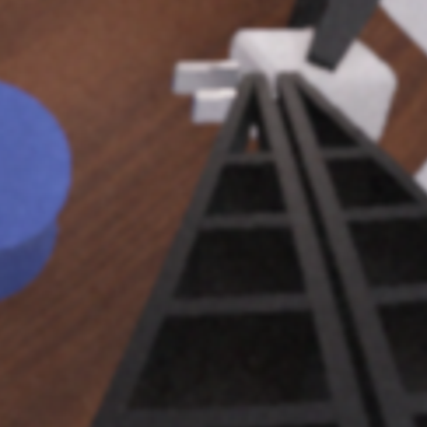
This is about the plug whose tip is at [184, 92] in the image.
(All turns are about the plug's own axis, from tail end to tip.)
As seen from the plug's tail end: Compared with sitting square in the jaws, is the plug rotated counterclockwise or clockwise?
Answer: clockwise
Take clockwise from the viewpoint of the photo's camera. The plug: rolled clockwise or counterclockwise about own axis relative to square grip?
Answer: counterclockwise
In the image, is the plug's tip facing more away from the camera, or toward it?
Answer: toward
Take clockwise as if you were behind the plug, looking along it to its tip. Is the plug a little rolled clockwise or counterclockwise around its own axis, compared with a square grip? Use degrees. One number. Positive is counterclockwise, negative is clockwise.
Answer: -30
